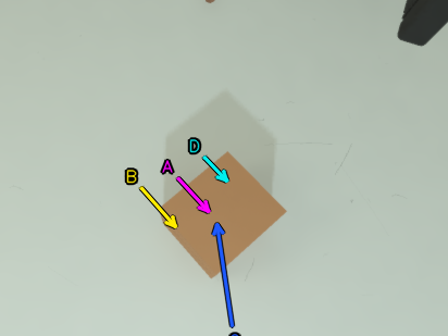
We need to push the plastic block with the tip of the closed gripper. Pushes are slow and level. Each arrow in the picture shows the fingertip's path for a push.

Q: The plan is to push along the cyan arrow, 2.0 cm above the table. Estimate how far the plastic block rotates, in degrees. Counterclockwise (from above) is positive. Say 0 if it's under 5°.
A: -18
